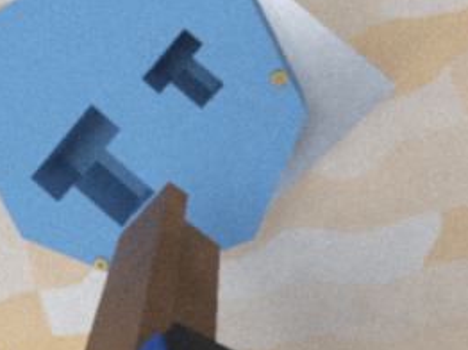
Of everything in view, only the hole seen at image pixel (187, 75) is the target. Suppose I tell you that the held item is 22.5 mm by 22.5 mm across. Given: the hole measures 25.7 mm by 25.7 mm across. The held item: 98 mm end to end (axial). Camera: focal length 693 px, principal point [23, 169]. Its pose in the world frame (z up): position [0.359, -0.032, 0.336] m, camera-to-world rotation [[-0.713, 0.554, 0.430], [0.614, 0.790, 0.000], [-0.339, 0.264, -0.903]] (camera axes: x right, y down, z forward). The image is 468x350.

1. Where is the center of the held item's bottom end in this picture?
[176, 231]
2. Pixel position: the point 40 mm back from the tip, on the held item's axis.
[162, 315]
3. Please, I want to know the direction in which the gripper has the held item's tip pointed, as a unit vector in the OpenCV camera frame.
[0.27, -0.40, 0.87]
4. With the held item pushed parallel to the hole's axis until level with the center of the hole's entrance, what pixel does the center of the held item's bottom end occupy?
[208, 152]
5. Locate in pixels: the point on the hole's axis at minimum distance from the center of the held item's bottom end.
[145, 122]
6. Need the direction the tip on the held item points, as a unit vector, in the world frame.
[-0.04, -0.15, -0.99]
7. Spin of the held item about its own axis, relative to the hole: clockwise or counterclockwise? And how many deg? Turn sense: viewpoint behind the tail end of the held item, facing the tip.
Counterclockwise, 2 degrees
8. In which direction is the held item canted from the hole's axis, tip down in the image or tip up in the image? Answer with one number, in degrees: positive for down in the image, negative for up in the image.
-8
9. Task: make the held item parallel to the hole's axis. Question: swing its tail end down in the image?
No
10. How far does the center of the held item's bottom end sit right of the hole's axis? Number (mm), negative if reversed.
10
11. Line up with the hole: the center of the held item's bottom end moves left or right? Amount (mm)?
Left, 10 mm
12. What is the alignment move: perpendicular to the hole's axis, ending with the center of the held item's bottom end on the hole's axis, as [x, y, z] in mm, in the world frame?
[-12.1, -29.4, 0.0]
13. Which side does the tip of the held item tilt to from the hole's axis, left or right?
Left
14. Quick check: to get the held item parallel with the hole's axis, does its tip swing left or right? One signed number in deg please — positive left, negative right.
-4
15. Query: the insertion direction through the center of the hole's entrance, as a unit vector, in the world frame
[0.00, 0.00, -1.00]
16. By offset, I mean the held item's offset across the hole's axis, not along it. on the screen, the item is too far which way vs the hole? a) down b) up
a
